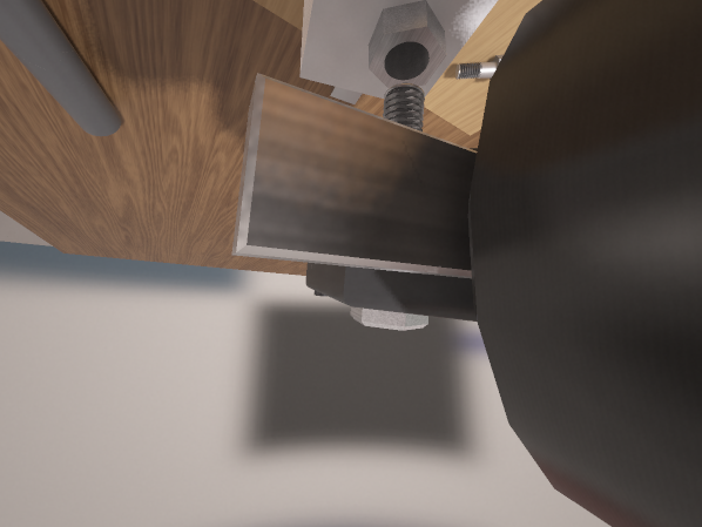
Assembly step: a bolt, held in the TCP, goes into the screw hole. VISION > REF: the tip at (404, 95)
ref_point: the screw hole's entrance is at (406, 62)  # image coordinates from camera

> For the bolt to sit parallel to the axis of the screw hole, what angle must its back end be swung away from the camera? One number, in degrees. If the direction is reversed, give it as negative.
-8

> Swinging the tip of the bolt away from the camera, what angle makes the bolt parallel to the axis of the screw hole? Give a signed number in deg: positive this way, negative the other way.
8

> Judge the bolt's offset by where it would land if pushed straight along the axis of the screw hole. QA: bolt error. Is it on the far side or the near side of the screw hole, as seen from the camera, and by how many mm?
Far side, 3 mm

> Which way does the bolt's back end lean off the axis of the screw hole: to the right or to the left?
Left

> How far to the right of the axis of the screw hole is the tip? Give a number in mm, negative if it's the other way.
-1

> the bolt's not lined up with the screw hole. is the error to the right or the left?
to the left
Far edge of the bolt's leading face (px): (405, 106)
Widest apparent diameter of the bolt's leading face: 37 px
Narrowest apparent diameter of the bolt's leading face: 23 px
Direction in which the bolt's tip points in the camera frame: [0.08, -0.99, 0.08]
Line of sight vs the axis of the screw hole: 44°
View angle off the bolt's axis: 57°
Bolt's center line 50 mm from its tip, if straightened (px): (409, 215)
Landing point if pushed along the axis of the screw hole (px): (403, 69)
